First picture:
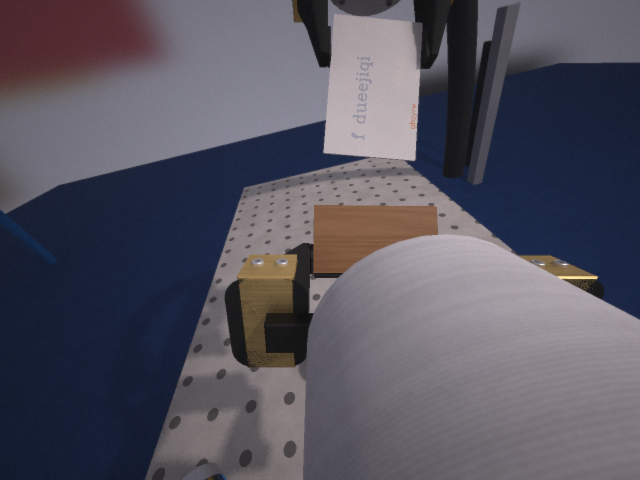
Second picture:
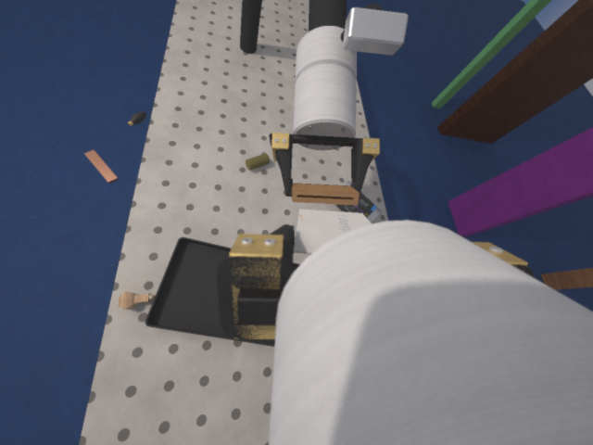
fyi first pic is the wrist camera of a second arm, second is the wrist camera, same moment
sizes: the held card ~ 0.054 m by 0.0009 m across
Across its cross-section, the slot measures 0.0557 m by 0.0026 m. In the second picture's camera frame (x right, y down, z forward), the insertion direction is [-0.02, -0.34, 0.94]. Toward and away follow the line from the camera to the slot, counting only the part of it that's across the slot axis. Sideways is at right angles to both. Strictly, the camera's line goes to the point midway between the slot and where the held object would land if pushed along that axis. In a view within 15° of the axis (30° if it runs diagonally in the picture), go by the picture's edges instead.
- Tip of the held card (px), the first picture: (369, 157)
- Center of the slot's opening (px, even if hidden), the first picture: (372, 208)
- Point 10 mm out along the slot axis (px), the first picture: (372, 190)
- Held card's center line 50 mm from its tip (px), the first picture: (374, 75)
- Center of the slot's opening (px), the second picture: (325, 197)
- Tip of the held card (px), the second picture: (330, 211)
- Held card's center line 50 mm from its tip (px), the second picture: (338, 231)
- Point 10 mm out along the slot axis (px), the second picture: (327, 200)
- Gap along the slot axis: 31.4 mm
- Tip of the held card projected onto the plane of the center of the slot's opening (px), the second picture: (325, 202)
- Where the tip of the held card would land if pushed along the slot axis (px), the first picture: (370, 210)
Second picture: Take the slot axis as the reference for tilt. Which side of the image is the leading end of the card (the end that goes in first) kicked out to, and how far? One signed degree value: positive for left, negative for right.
-2.1°
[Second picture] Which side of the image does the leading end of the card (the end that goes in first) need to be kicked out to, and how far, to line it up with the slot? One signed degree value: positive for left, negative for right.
2.1°
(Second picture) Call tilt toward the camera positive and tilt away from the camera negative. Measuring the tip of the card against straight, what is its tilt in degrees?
-4.2°
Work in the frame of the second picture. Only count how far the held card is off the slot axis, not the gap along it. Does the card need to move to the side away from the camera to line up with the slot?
No
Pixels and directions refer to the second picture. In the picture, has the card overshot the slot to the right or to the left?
It has overshot to the left.
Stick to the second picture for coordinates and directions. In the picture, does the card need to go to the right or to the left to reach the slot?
It needs to go to the right.
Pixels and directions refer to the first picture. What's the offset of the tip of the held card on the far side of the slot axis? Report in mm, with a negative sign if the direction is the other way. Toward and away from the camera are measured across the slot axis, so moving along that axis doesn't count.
+4.4
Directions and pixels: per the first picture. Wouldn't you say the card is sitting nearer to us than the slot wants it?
No
